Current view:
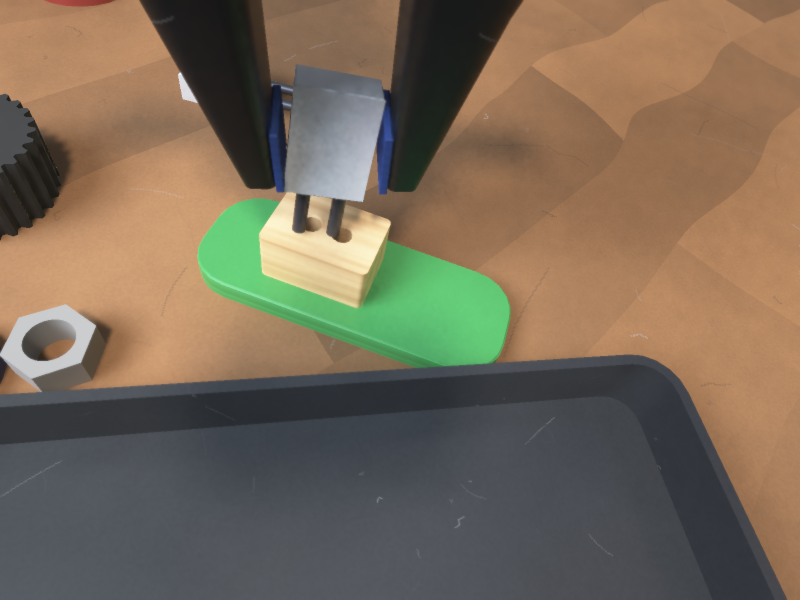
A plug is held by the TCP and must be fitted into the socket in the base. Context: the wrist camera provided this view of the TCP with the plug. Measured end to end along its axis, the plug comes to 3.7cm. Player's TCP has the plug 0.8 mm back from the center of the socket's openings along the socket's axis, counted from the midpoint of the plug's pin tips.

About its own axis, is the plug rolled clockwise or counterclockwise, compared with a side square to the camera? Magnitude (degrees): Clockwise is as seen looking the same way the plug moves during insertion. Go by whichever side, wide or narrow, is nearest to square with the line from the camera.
Counterclockwise, 6 degrees
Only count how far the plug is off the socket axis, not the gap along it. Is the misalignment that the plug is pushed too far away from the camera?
No
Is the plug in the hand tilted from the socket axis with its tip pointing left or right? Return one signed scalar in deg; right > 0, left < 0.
-5
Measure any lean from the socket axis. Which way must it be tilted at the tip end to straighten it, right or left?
right
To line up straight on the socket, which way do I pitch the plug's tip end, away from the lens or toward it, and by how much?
Away from the lens, 10°
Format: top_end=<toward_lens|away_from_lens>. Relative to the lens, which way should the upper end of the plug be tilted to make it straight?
top_end=toward_lens
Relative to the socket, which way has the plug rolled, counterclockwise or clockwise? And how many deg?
Counterclockwise, 22 degrees
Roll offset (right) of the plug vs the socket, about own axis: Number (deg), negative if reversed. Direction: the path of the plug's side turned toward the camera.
22
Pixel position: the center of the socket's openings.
[327, 228]
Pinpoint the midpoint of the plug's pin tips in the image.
[315, 231]
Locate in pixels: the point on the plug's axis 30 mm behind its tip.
[335, 113]
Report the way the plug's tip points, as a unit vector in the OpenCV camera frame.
[-0.23, 0.69, 0.68]
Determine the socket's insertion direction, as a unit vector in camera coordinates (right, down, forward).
[-0.15, 0.57, 0.81]
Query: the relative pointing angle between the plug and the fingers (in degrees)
18 degrees
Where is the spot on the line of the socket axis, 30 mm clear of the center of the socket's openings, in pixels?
[334, 125]
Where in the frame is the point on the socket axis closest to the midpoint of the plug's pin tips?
[327, 226]
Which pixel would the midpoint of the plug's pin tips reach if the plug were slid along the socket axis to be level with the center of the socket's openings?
[315, 233]
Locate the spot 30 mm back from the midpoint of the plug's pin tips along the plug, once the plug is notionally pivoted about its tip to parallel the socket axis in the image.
[320, 126]
